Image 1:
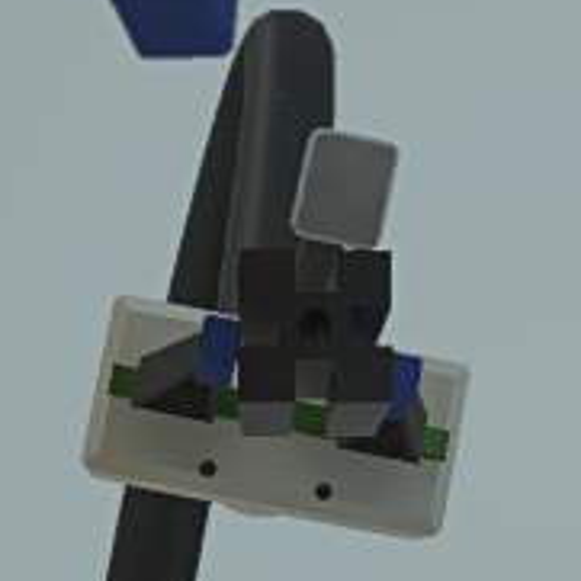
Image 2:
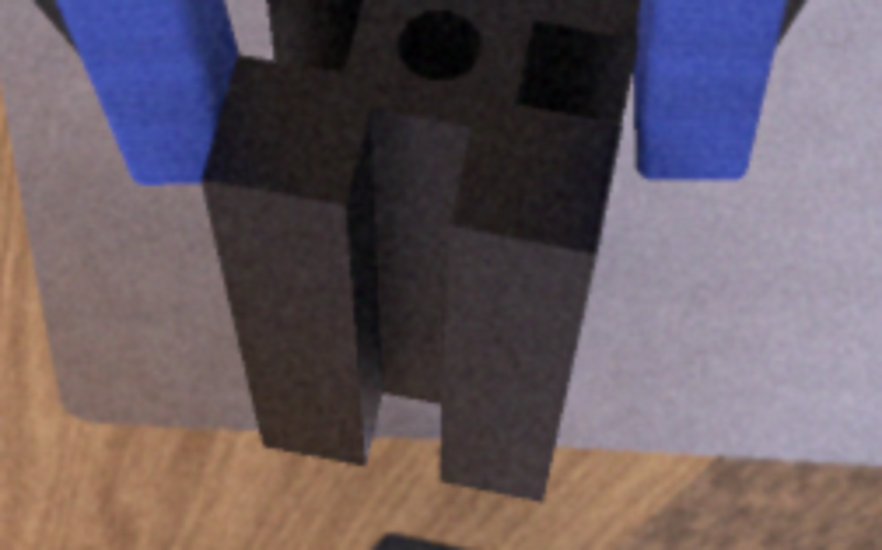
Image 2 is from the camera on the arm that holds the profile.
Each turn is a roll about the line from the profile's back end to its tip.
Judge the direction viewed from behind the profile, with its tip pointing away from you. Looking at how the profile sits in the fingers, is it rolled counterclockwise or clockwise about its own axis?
clockwise
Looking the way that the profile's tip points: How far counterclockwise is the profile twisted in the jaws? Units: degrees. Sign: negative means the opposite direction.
-11
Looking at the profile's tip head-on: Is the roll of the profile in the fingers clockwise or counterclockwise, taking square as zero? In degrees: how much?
counterclockwise, 11°
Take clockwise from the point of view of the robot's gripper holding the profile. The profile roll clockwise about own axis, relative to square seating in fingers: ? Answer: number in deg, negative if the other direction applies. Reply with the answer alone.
11
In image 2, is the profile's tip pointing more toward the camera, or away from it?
away
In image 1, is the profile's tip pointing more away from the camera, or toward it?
toward
